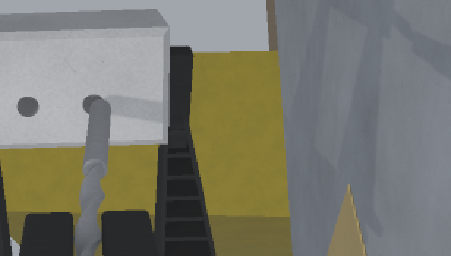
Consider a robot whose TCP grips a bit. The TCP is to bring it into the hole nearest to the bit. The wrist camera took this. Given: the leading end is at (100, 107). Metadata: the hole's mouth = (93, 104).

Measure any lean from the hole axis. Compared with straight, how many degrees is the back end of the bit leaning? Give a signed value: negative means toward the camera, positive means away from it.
+9°
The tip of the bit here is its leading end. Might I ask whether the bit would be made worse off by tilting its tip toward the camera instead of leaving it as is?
Yes
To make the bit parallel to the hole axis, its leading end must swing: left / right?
Left
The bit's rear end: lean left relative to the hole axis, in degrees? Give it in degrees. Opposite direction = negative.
+5
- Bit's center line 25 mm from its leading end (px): (96, 156)
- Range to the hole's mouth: 17.3 cm
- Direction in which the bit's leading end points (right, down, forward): [0.07, -0.47, 0.88]
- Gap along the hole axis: 3.1 mm
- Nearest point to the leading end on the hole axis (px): (93, 108)
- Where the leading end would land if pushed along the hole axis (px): (100, 104)
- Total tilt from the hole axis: 10°
